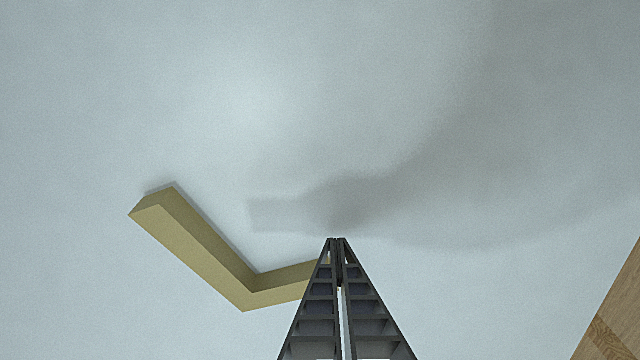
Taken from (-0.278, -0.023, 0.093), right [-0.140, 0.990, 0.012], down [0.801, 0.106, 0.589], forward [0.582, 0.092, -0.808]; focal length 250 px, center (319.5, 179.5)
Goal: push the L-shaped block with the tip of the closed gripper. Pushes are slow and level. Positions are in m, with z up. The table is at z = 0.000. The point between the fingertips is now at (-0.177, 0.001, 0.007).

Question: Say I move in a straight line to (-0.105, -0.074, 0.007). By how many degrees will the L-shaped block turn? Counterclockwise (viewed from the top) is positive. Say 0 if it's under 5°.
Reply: -39
